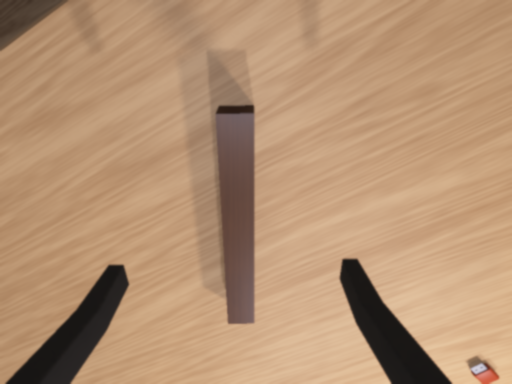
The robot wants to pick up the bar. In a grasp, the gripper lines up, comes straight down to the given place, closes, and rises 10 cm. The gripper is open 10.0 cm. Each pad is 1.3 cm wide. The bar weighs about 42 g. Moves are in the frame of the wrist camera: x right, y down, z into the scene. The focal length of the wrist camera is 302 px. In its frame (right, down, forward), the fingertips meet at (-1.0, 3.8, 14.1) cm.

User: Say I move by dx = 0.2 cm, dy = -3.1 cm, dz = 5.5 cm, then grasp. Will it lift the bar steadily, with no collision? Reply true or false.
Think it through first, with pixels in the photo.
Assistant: Open fingertips: (167, 203) and (320, 200)
Their height above the table: 0.8 cm
Way in: clear.
The fingers overlap it by 1.3 cm from their tips.
Width at the pads: 2.0 cm
Once gripped, the pads press on it head-on.
Weight: about 42 g
Center of mass: (239, 229), 2.0 cm horizontally from the middle of where it's gripped
The pads can hold that.
Answer: true
